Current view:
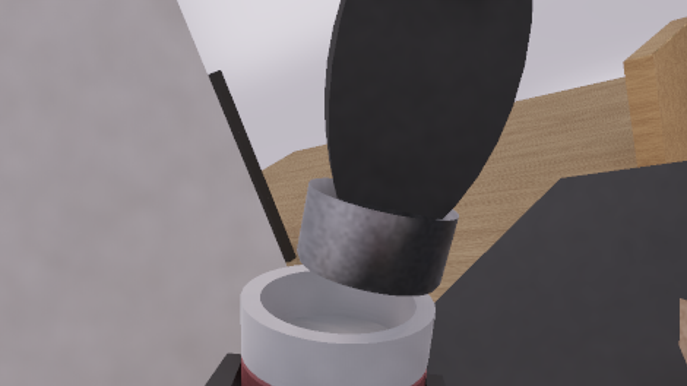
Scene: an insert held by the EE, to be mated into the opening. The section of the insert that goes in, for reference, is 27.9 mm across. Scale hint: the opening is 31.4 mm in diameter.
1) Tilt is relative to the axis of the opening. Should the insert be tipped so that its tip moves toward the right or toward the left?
Its tip should move toward the right.
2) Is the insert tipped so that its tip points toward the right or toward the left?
Its tip points toward the left.
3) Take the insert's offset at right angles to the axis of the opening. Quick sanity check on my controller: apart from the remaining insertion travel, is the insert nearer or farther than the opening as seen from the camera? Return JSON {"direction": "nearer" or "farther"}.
{"direction": "nearer"}
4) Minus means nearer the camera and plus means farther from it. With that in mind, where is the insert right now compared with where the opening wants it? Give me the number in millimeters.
-4 mm
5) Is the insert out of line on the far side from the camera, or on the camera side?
On the camera side, 4 mm.
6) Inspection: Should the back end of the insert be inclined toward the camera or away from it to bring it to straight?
The back end should be inclined 6° toward the camera.
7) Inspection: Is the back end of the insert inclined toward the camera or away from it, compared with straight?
The back end is inclined 6° away from the camera.
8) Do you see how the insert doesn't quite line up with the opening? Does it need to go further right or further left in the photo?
It needs to go further left.
